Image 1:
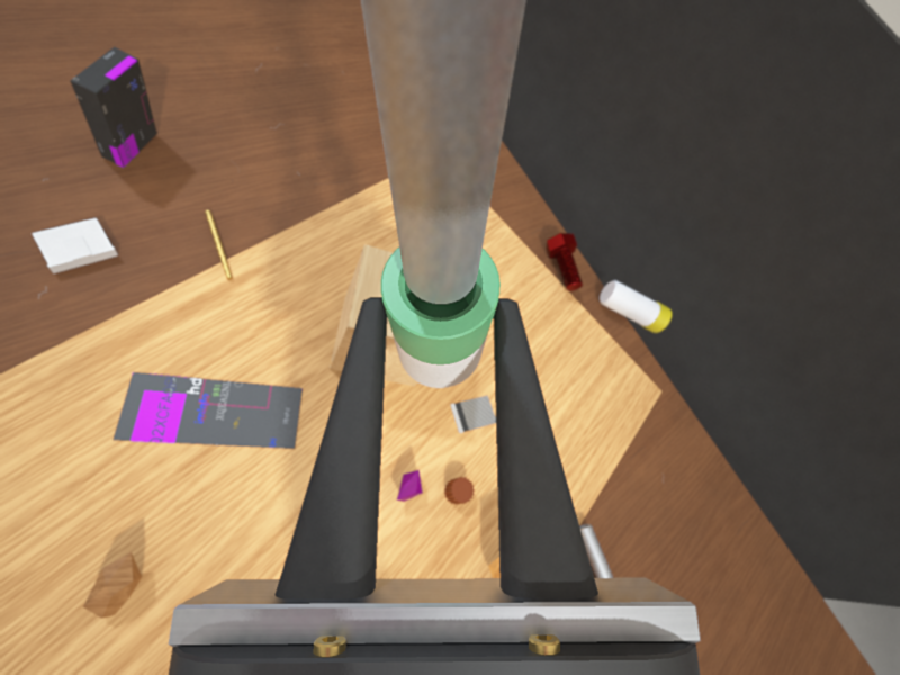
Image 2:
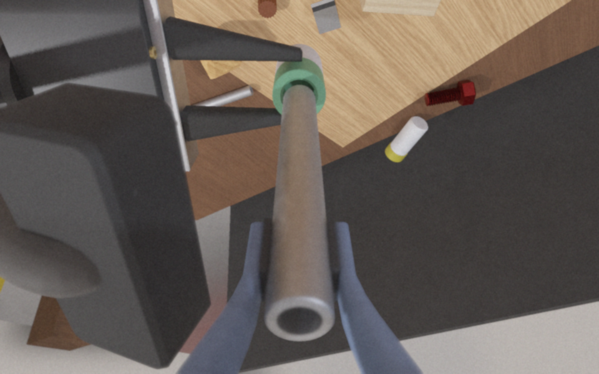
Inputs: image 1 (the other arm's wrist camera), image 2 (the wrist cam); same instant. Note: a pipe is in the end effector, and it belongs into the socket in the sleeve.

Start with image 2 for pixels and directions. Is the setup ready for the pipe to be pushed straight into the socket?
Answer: Yes. It's lined up and straight, so guide it straight in.
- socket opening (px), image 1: (440, 282)
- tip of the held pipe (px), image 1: (440, 270)
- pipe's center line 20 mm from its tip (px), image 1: (441, 200)
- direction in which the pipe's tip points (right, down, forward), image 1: [-0.02, 0.34, 0.94]
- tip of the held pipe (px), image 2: (299, 100)
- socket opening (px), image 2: (299, 96)
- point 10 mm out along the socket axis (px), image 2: (299, 105)
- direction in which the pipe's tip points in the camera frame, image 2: [0.00, -0.58, 0.82]
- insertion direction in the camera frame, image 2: [0.00, -0.58, 0.82]
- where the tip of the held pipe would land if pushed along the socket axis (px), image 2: (299, 96)
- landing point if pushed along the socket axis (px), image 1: (440, 281)

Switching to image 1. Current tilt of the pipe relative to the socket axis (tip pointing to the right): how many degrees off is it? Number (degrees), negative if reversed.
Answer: 0
